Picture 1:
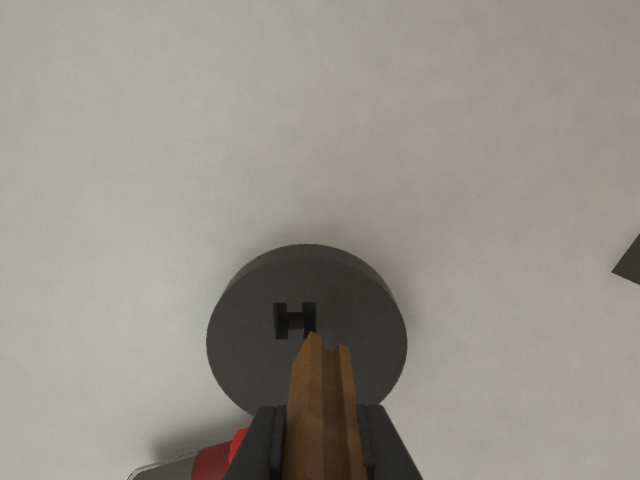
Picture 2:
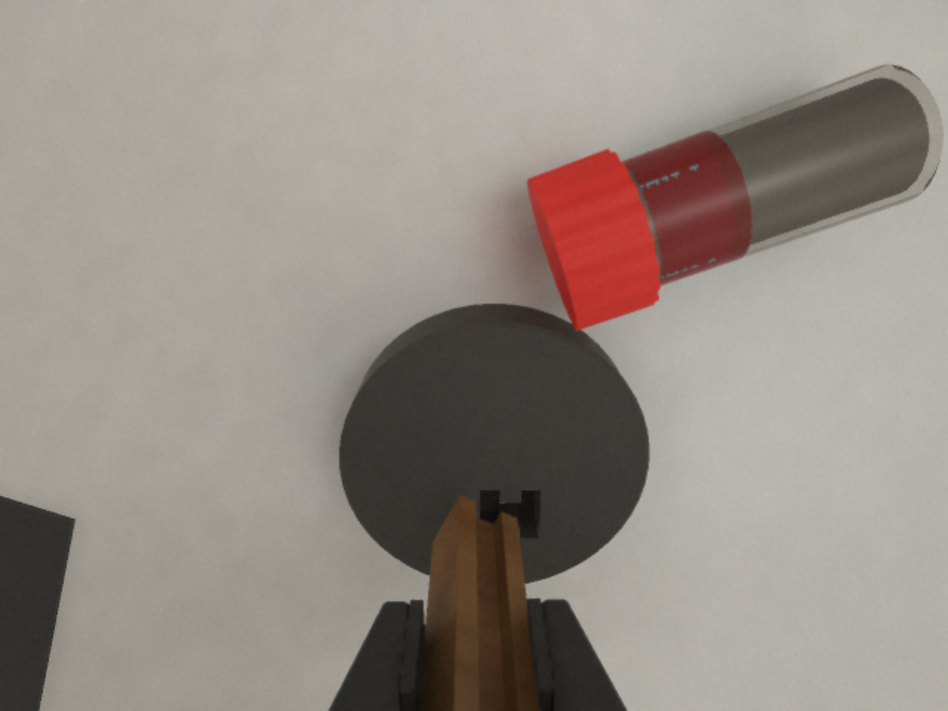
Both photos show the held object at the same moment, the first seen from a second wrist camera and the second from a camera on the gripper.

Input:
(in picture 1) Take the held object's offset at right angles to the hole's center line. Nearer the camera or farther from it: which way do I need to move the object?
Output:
Nearer the camera.
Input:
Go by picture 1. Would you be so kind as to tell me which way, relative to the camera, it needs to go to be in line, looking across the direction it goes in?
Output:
Toward the camera
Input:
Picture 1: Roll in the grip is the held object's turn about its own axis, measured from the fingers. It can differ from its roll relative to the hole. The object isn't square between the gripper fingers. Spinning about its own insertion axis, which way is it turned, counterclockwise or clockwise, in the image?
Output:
clockwise
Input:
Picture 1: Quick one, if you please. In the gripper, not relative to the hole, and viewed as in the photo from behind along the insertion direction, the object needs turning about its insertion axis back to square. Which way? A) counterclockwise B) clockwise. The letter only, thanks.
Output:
A
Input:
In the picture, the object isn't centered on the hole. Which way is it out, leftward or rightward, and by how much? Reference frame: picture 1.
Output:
Rightward, 8 mm
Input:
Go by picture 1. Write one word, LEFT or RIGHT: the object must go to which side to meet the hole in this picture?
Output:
LEFT
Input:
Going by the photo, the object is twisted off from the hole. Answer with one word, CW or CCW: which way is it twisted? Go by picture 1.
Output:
CW
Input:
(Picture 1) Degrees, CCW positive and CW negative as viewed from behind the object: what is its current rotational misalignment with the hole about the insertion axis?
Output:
-27°
